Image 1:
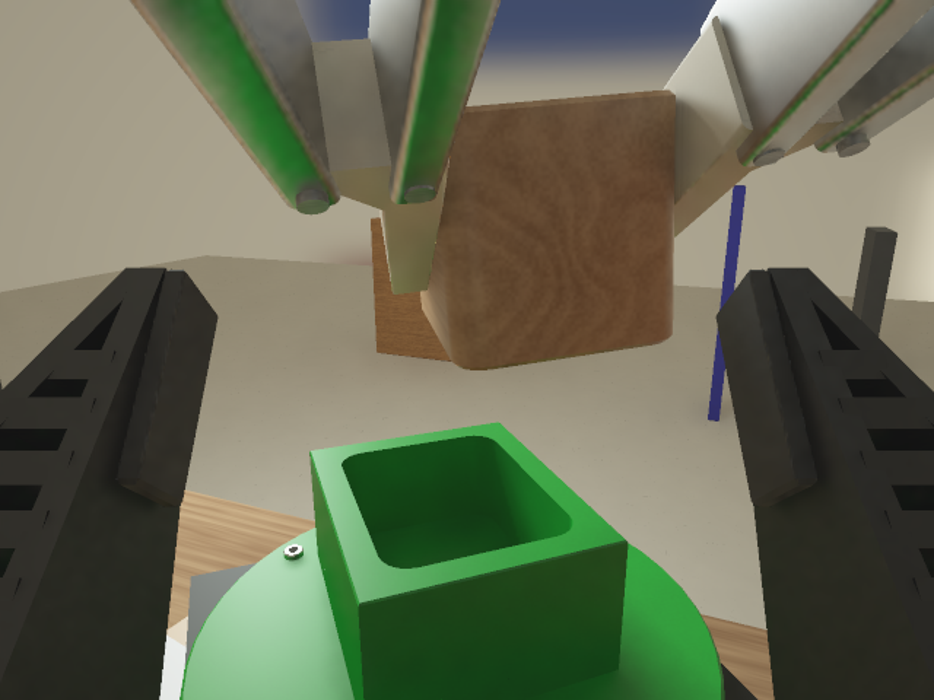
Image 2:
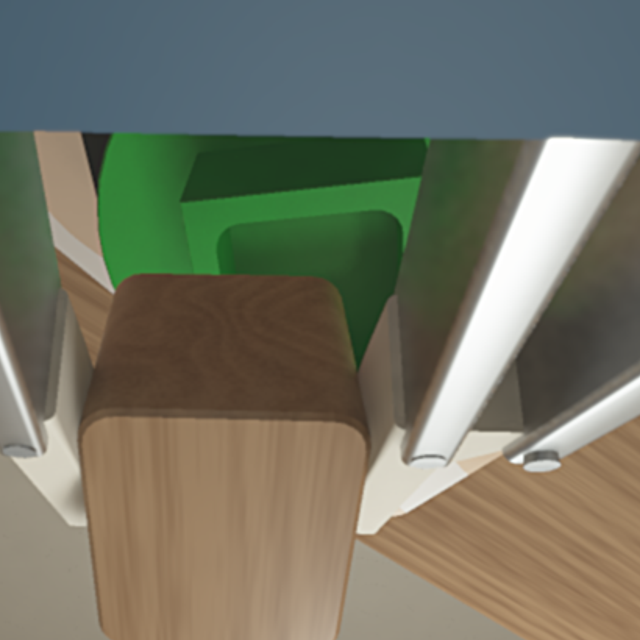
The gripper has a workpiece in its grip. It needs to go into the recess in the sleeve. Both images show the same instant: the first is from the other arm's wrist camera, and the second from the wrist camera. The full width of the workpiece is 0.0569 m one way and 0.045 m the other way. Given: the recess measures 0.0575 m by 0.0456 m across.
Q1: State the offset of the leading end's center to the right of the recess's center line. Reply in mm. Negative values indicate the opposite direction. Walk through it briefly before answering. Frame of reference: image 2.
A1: Leading end at [224, 393], recess at [314, 321]
Gap along the axis ≈ 44.4 mm
Pushed straight in, it lands at [242, 293]
Its miss has a component of 74.6 px left
Scale that way ≈ 3.86 px/mm
Offset = 74.6 / 3.86 = 19.3 mm
So: -19.3

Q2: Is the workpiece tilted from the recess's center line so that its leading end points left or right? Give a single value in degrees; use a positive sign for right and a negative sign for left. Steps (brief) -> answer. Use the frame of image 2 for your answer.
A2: Leading end at [224, 393]
30 mm back along its center line: [222, 486]
If it were straight, that would be at [208, 487]
The difference has a component of 14.2 px right
At about 5.4 px/mm, that's 14.2 / 5.4 = 2.6 mm
Its back end leans asin(2.6 / 30) = 5° that way, so its leading end points left
So: -5

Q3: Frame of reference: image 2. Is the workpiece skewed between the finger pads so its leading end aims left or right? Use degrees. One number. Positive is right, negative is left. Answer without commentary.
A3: 0

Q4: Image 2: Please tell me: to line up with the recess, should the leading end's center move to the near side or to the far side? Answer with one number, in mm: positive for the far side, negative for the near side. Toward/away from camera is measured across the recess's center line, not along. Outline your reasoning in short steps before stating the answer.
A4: Image 2: leading end at [224, 393], recess at [314, 321]
Image 1: leading end at [531, 321], recess at [447, 489]
Let g be the gap along the axis, d the offset away from image 2's camera, and s the offset to the right in image 2
s ≈ -19.3 mm
In image 2 it looks 15.5 mm out along the axis: 0.5 g + 0.86 d + 0.08 s = 15.5
In image 1 it looks 37.2 mm out along the axis: 0.88 g + 0.48 d - 0.06 s = 37.2
Solving: g = 44.1 mm, d = -5.8 mm
So: 5.8

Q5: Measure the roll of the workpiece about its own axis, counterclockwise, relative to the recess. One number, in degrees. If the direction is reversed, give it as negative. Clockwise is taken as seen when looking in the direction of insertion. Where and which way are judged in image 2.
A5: -9

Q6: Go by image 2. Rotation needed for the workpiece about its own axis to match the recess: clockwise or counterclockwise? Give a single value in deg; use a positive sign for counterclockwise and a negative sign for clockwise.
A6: 9
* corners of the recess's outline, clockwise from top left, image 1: [337, 456], [487, 432], [584, 530], [385, 575]
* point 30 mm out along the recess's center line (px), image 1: [445, 377]
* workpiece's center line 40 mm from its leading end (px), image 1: [520, 138]
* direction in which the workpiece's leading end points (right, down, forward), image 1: [0.09, 0.95, 0.31]
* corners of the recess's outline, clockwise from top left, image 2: [212, 226], [403, 206], [405, 405], [242, 414]
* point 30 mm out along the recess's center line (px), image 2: [312, 387]
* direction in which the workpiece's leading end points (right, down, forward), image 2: [0.03, -0.61, 0.79]
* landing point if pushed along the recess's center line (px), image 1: [527, 494]

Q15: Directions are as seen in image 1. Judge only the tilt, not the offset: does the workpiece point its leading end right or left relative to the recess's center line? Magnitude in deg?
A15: right, 5°

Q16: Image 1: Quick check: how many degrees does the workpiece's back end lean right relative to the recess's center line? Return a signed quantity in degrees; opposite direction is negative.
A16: -5
